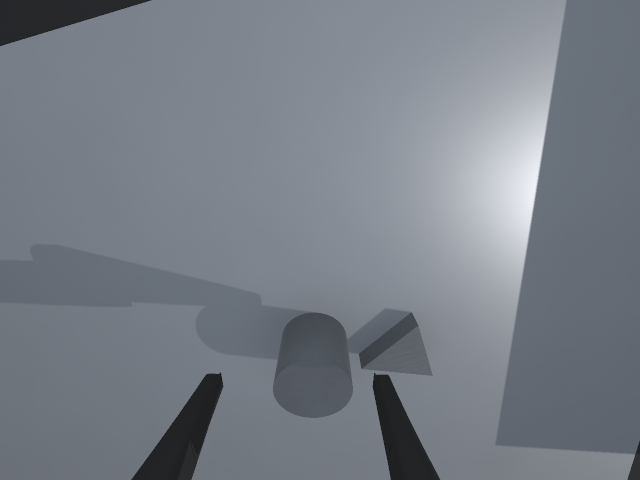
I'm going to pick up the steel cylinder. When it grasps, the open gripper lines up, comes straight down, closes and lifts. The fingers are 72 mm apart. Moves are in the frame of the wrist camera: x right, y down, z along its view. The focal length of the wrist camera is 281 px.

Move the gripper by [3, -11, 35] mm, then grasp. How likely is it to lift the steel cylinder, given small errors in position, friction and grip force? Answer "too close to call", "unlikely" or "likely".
too close to call

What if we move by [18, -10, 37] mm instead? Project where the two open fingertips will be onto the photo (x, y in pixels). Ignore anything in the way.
[273, 333] and [392, 333]

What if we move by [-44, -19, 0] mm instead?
[130, 338] and [281, 339]
